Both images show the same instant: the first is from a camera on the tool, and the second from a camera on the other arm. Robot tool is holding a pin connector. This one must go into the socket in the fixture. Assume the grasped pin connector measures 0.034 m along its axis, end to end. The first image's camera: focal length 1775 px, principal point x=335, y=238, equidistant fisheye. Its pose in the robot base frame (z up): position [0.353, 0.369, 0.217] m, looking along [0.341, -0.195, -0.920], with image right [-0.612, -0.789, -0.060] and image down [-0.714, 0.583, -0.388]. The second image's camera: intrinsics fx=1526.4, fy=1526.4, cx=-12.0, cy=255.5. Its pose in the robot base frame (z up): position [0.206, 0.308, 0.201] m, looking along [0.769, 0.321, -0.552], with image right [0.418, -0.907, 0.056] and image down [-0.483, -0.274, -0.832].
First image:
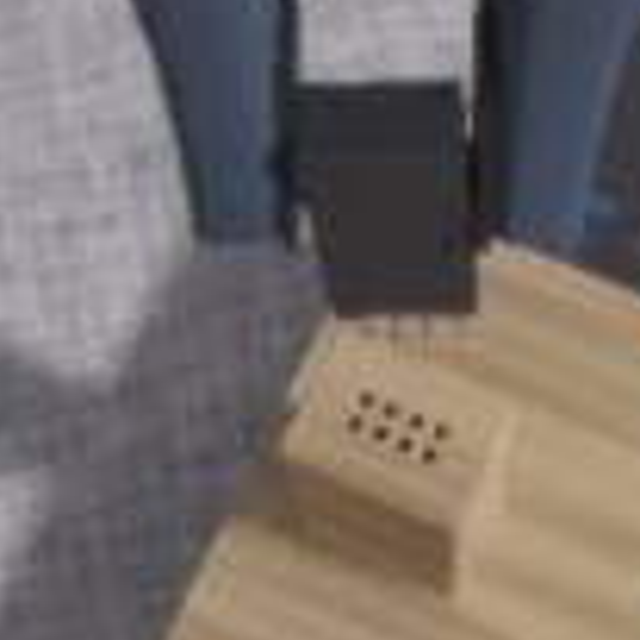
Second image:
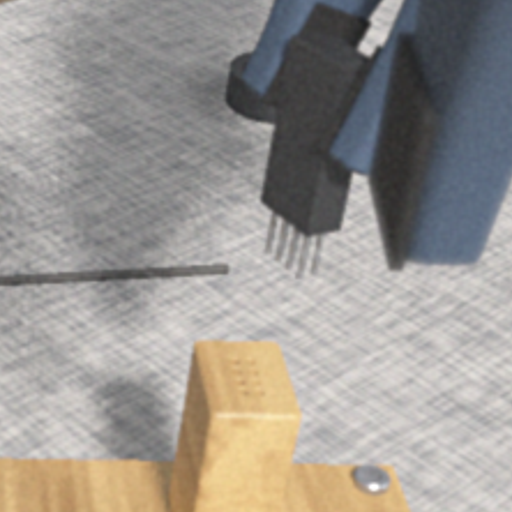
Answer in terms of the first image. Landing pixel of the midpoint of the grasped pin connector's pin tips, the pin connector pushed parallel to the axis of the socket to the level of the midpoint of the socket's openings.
x=417, y=400

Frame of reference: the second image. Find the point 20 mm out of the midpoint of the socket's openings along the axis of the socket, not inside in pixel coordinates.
x=266, y=268

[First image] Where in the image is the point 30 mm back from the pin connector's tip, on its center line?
x=381, y=144

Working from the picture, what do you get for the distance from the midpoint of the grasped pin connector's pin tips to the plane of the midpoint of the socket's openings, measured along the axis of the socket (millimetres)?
21.5 mm

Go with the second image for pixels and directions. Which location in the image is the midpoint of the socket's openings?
x=246, y=376

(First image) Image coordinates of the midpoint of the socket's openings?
x=397, y=426

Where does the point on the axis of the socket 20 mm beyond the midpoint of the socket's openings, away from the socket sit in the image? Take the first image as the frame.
x=390, y=355

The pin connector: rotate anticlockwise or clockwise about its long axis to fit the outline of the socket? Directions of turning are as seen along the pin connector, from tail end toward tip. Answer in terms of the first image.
Clockwise

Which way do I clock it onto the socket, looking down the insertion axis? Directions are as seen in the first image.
Clockwise

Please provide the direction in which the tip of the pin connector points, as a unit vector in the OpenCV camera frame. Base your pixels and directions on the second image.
[-0.08, 0.87, 0.50]

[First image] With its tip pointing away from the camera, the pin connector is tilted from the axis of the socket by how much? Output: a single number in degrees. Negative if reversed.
-2.9

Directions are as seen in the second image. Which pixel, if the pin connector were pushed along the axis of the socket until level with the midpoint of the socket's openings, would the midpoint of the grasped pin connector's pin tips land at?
x=267, y=379

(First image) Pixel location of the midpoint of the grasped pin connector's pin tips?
x=412, y=320

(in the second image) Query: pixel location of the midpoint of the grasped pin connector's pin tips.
x=290, y=263

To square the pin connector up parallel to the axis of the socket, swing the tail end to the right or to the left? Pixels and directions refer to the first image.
Right

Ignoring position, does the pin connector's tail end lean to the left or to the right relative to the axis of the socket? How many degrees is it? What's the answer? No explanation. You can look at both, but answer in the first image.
Left, 2.6°

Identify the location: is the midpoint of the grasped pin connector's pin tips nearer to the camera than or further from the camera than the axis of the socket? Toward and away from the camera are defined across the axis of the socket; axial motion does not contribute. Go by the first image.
Further

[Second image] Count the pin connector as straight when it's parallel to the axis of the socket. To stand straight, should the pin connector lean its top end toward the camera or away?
toward

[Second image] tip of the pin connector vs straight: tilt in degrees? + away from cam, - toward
-3.9°
